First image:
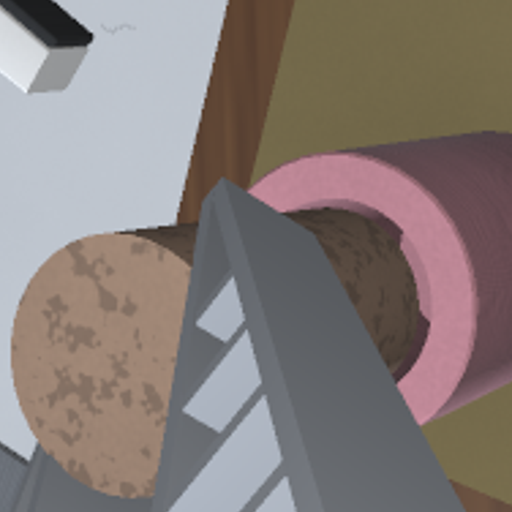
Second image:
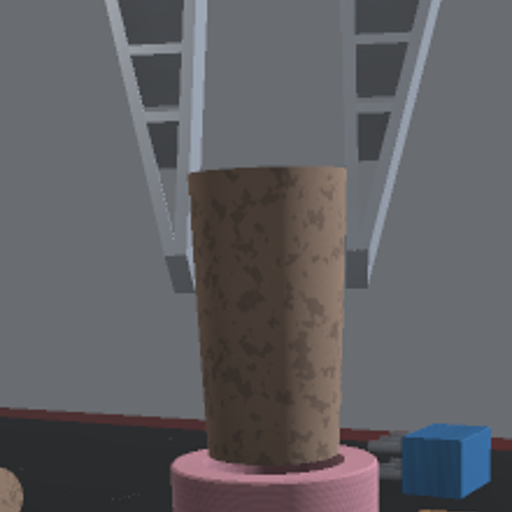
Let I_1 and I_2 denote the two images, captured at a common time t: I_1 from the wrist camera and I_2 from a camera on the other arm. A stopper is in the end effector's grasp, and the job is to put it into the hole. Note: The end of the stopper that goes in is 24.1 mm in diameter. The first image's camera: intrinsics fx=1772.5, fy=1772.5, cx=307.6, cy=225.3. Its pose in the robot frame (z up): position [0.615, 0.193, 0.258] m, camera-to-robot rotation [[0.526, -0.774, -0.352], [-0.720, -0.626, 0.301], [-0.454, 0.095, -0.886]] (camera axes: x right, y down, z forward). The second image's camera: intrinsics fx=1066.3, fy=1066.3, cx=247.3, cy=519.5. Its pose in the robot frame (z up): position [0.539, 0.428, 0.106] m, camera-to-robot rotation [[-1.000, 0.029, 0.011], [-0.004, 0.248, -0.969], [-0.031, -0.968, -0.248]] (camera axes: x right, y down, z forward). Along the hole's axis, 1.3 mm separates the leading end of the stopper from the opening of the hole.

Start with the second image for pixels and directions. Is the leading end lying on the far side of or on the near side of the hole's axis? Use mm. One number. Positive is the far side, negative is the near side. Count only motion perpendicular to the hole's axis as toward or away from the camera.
0

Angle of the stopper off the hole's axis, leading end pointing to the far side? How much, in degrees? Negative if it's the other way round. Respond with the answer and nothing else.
0

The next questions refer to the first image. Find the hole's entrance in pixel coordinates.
(337, 300)

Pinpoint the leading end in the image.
(332, 301)

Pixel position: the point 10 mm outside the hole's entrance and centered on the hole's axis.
(298, 312)

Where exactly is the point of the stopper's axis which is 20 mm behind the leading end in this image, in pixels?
(250, 326)

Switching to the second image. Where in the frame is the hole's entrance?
(273, 460)

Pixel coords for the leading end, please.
(273, 452)

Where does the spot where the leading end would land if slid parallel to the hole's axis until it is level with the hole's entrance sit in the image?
(273, 460)

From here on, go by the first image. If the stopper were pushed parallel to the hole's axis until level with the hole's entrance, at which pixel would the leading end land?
(337, 300)
